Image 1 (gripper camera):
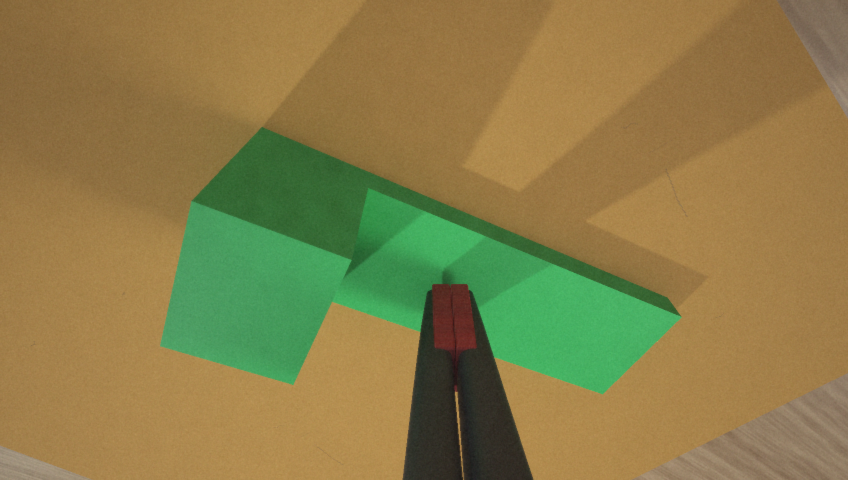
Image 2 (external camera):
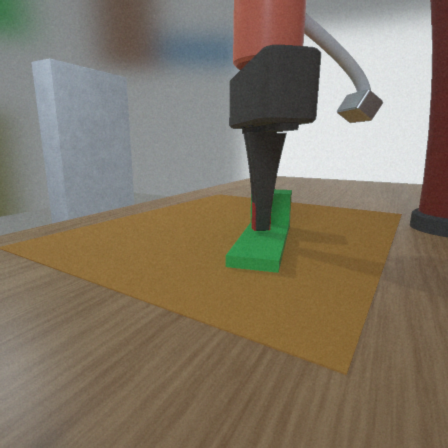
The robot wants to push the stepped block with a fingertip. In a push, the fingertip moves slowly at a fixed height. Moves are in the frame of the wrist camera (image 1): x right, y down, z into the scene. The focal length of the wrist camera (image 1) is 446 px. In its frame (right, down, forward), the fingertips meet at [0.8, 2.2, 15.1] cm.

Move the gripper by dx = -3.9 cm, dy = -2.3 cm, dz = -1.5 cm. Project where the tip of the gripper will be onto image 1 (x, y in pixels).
[323, 235]

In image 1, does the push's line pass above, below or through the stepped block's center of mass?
Through it

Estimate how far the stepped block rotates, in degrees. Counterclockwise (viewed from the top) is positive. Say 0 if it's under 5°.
0

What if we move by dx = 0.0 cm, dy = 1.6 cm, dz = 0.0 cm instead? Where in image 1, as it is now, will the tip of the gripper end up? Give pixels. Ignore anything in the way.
[448, 350]

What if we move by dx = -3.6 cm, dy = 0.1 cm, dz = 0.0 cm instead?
[343, 307]

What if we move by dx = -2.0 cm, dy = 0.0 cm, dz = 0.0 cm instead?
[391, 304]

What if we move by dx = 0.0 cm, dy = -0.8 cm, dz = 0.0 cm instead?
[448, 280]
